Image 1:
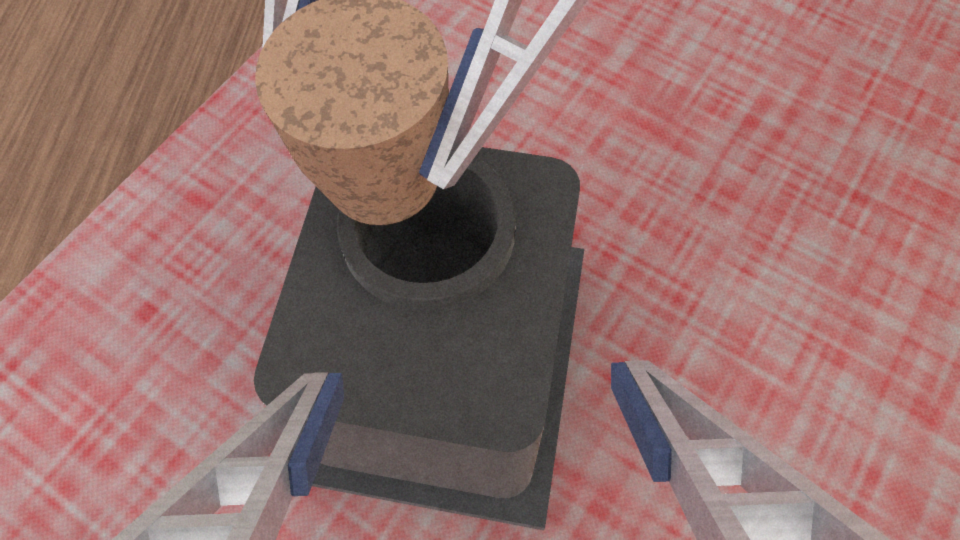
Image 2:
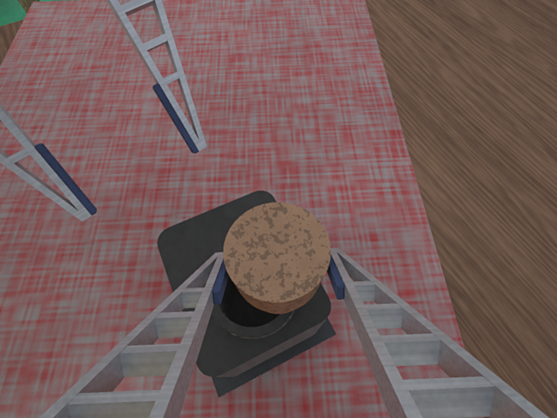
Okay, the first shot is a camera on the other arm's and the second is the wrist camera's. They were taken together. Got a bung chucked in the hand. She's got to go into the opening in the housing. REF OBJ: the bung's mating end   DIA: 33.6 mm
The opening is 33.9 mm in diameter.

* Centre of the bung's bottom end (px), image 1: (382, 174)
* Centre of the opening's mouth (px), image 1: (426, 217)
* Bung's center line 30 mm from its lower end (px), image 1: (359, 94)
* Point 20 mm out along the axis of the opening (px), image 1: (419, 170)
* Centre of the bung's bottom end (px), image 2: (278, 283)
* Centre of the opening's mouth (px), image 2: (252, 287)
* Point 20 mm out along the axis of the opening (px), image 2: (248, 275)
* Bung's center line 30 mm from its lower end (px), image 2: (277, 257)
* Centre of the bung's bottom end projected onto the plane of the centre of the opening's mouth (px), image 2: (278, 287)
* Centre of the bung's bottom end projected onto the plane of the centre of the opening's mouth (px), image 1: (387, 192)
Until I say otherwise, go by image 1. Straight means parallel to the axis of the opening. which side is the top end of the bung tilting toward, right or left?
left
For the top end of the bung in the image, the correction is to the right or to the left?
right
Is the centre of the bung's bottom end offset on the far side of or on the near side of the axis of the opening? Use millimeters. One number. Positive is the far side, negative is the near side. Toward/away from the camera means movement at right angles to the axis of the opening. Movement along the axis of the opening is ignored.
+8.7
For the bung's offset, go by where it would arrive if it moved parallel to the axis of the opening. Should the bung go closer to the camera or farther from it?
Closer
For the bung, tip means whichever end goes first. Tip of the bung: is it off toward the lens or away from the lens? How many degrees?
Away from the lens, 2°
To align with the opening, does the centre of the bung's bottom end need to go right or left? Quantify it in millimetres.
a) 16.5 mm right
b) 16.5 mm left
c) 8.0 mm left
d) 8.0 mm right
d
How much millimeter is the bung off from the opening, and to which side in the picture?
8.0 mm to the left
